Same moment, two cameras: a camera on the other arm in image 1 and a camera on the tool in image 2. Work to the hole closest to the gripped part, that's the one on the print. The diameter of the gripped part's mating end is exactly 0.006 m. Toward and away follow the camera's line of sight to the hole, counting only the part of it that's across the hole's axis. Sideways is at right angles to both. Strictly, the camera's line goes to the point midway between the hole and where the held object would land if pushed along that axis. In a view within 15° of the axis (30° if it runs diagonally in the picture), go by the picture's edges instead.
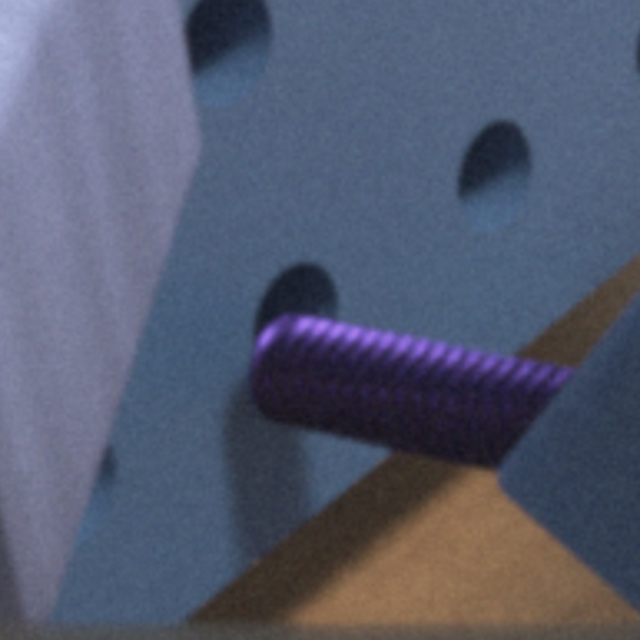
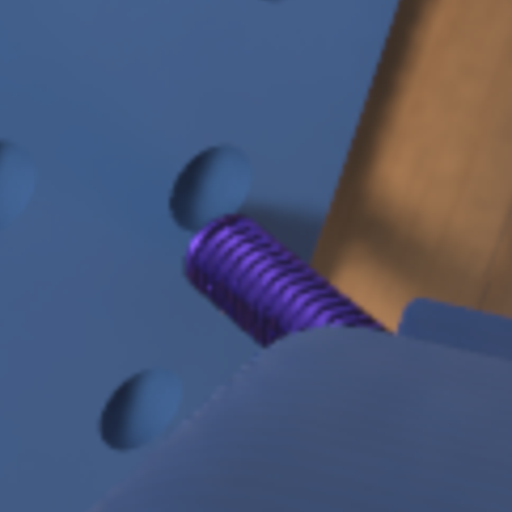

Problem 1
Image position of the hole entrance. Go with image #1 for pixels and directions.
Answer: (296, 321)
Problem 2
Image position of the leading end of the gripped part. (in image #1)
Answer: (285, 368)
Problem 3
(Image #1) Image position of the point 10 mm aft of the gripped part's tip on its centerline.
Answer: (426, 398)
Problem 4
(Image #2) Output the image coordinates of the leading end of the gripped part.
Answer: (220, 251)
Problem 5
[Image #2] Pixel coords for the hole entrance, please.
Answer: (211, 189)
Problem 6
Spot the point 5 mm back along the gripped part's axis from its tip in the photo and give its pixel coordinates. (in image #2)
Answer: (261, 285)
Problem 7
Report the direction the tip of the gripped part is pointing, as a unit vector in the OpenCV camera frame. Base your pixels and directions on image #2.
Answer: [-0.66, -0.36, 0.66]
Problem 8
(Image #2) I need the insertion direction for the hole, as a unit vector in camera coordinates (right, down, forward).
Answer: [-0.70, -0.37, 0.61]
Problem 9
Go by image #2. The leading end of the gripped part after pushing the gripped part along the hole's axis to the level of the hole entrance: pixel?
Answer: (200, 235)
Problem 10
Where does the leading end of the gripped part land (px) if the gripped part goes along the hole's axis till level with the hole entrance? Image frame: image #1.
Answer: (253, 359)
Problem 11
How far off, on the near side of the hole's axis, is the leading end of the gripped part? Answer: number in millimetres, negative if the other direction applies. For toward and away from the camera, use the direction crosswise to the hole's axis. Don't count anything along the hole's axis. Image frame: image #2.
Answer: -2
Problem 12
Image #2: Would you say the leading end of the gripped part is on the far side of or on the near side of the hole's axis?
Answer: Far side
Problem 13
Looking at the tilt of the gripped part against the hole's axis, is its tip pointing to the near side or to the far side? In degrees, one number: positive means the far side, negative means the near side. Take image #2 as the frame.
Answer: +3
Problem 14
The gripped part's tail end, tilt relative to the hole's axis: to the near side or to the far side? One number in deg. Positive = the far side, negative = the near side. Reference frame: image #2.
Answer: -3
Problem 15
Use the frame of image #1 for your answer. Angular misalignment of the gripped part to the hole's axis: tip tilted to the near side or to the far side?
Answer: Far side
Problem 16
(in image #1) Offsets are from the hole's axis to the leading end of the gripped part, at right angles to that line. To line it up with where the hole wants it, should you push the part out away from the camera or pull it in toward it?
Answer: Push out
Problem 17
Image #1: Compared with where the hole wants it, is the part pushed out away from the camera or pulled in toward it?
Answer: Pulled in
